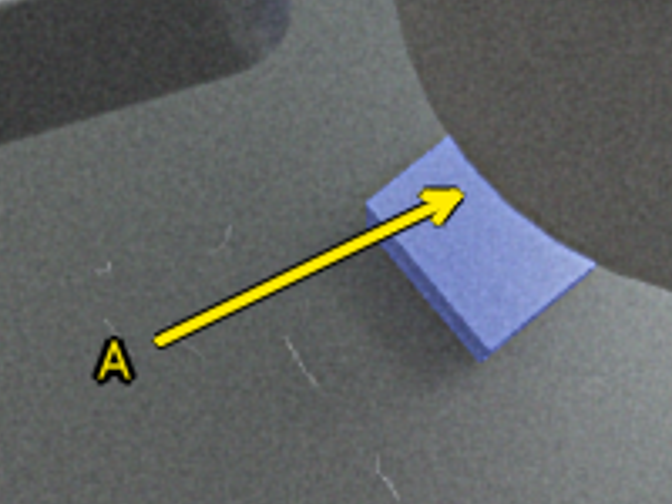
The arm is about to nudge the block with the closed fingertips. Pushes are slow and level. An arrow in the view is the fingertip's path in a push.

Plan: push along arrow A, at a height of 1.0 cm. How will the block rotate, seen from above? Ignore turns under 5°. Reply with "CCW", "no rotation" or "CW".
CW
